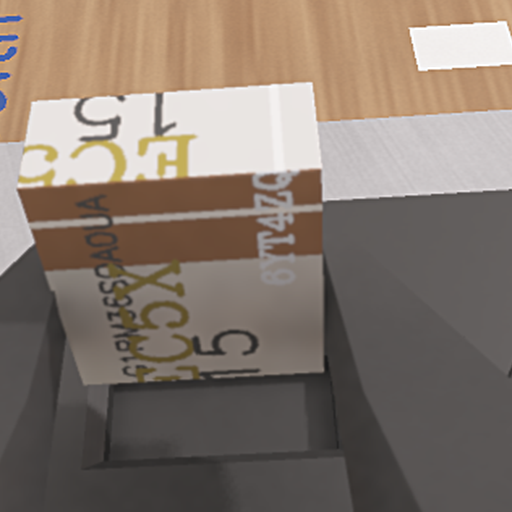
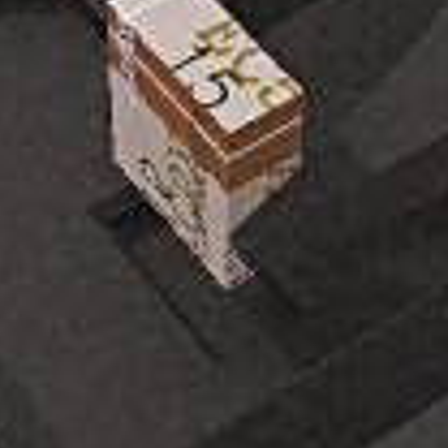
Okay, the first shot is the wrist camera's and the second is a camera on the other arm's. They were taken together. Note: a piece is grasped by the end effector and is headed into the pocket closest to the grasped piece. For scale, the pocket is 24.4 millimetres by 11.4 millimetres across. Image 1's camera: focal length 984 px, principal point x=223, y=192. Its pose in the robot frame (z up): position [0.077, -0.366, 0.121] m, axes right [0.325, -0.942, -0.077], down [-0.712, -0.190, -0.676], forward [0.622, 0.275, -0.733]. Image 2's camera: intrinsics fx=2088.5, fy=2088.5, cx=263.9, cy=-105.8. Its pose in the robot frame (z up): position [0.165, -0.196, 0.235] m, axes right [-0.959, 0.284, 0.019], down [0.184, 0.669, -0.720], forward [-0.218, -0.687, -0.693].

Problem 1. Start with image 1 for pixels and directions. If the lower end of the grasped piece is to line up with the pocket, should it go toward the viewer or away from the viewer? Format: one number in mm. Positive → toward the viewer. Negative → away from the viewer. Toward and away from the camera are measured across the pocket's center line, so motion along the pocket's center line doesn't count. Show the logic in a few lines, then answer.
Image 1: leading end at x=203, y=336, pocket at x=218, y=397
Image 2: leading end at x=203, y=204, pocket at x=203, y=256
Let g be the gap along the axis, d the offset away from image 1's camera, and s the offset to the right in image 1
s ≈ -0.6 mm
In image 1 it looks 6.1 mm out along the axis: 0.52 g + 0.86 d = 6.1
In image 2 it looks 6.0 mm out along the axis: 0.59 g - 0.54 d + 0.59 s = 6.0
Solving: g = 11.1 mm, d = 0.4 mm
=> +0.4
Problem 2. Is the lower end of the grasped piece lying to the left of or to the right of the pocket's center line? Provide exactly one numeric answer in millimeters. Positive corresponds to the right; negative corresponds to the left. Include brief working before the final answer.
Leading end at x=203, y=336, pocket at x=218, y=397
Gap along the axis ≈ 11.0 mm
Pushed straight in, it lands at x=212, y=395
Its miss has a component of 5.4 px to the left
Scale that way ≈ 9.44 px/mm
Offset = 5.4 / 9.44 = 0.6 mm
=> -0.6
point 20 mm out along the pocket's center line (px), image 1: x=200, y=283
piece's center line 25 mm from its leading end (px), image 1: x=173, y=156
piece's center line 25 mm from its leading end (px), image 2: x=203, y=61
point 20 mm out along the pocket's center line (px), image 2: x=203, y=150
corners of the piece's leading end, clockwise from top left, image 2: x=114, y=160, x=182, y=123, x=296, y=249, x=226, y=291
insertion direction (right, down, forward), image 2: [-0.02, 0.72, 0.69]
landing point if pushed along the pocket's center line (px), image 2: x=203, y=261
